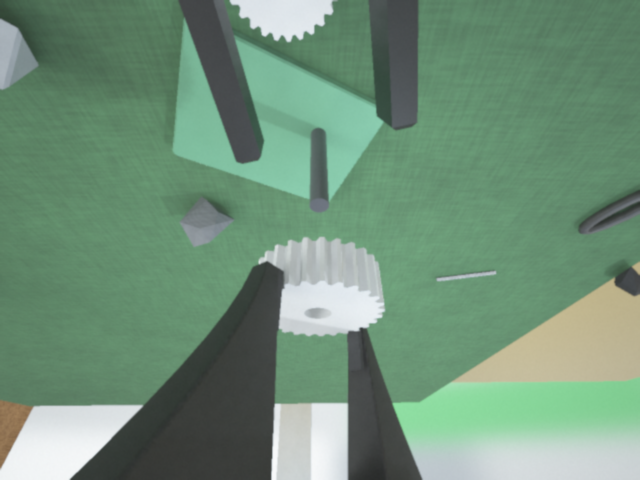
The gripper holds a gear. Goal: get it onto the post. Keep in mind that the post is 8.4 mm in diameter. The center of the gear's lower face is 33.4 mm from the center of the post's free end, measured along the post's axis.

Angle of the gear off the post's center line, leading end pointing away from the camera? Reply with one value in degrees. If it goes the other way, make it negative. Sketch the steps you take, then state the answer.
Leading end at (318, 273)
10 mm back along its center line: (317, 299)
If it were straight, that would be at (318, 299)
The difference has a component of 0.2 px away from the camera
At about 1.36 px/mm, that's 0.2 / 1.36 = 0.1 mm
Its tail end leans asin(0.1 / 10) = 1° that way, so its leading end points towards the camera
Answer: -1

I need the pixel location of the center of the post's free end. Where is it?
(319, 205)

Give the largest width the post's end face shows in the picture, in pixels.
20 px

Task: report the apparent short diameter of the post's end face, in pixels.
14 px

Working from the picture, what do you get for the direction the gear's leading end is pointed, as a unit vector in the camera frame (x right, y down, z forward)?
[0.00, -0.80, 0.61]

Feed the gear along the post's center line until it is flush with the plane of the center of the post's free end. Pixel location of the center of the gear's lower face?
(317, 206)

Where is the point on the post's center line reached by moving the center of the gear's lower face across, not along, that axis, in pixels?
(320, 272)

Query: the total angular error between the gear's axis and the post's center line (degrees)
1 degree
